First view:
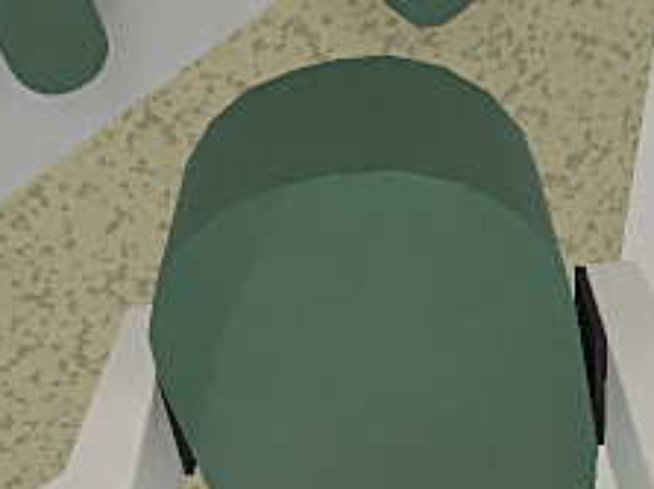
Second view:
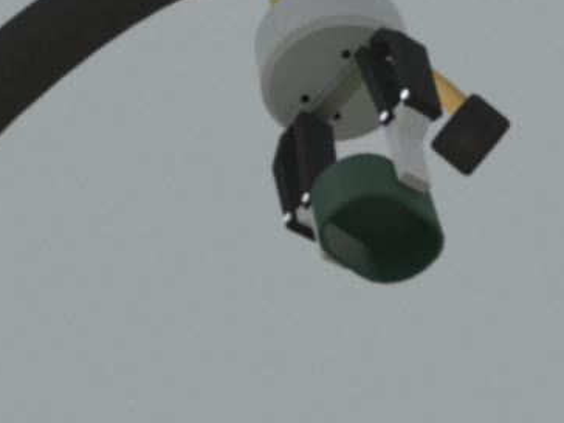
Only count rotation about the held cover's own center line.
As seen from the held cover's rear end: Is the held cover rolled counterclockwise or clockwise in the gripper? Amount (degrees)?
Counterclockwise, 7 deg

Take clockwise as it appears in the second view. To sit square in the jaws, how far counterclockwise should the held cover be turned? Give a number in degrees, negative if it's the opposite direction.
7

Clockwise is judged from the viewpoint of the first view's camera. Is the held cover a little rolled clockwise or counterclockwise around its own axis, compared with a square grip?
Counterclockwise
